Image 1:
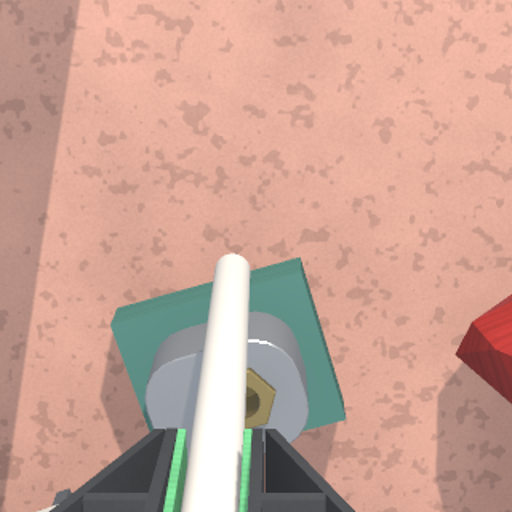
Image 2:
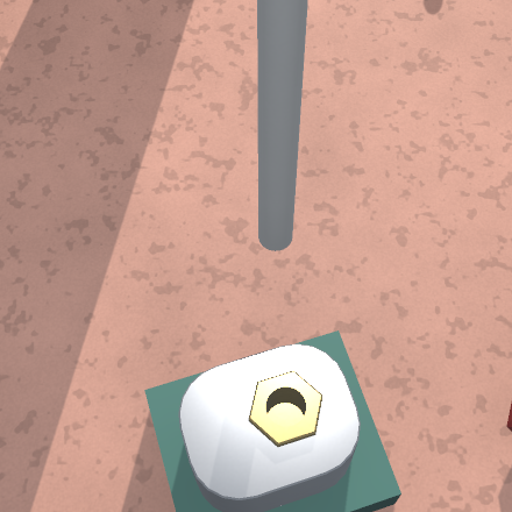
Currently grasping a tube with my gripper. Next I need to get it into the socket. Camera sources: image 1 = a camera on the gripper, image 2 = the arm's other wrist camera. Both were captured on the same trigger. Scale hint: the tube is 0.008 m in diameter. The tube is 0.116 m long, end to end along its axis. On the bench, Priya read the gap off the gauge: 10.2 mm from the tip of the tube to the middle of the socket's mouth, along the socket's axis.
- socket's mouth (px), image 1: (241, 402)
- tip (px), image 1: (232, 270)
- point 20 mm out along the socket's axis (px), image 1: (239, 441)
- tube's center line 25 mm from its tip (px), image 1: (229, 307)
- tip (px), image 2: (275, 236)
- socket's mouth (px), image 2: (286, 406)
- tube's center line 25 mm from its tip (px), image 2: (277, 175)
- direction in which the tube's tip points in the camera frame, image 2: [-0.03, 0.51, 0.86]
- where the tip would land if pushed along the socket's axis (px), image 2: (275, 255)
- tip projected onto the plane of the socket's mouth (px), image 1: (234, 256)
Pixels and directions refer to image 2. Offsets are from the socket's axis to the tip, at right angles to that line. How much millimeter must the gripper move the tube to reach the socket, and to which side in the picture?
3 mm to the right
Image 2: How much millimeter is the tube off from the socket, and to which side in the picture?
3 mm to the left
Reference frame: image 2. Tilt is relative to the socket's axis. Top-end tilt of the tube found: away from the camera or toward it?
The top end is tilted 1.8° away from the camera.
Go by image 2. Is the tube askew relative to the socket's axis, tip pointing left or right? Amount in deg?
0.6° left
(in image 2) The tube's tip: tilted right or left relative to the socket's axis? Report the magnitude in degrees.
0.6° left
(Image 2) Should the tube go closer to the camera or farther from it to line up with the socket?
Closer
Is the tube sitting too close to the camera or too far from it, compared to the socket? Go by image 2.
Too far
